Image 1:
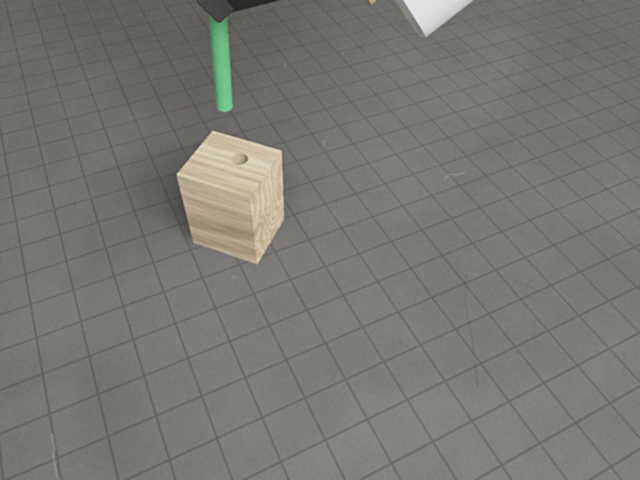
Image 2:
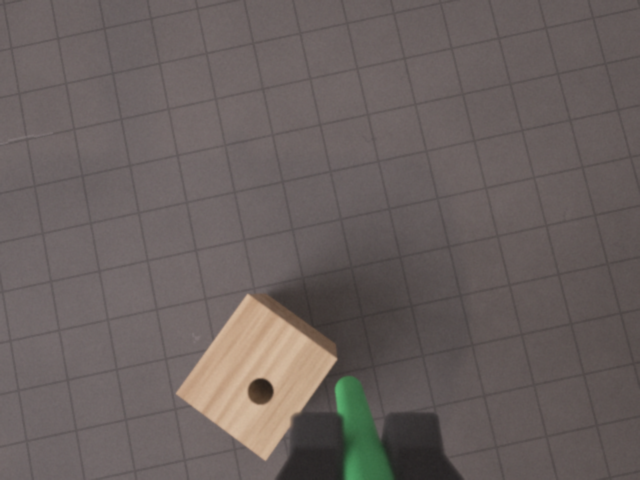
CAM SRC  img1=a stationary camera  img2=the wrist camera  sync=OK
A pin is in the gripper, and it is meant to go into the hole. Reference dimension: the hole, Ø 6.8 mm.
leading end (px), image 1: [224, 106]
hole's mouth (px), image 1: [239, 159]
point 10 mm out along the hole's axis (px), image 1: [237, 139]
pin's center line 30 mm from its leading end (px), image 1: [219, 36]
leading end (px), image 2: [349, 389]
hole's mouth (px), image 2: [260, 391]
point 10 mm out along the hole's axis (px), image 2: [255, 398]
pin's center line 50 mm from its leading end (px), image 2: [366, 465]
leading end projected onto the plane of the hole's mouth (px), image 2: [347, 383]
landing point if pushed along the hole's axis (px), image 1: [226, 125]
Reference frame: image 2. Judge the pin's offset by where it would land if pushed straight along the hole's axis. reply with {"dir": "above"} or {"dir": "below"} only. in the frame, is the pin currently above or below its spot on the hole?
{"dir": "above"}
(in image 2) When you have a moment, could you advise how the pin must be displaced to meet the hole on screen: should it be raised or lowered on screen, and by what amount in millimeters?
Lowered, 2 mm
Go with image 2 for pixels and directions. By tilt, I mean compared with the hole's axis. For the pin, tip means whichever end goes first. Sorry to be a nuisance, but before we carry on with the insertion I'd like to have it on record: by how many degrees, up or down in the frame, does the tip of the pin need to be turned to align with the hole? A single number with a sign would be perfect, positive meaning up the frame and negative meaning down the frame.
-3°
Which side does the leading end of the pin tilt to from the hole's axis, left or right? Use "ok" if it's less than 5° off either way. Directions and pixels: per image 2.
ok
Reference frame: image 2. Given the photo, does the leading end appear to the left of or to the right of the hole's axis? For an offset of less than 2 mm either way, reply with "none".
right
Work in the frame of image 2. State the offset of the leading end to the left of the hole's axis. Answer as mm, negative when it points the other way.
-22
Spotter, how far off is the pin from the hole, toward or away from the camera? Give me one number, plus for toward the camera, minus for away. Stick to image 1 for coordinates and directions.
-22 mm
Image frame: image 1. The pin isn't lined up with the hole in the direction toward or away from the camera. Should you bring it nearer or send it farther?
Nearer
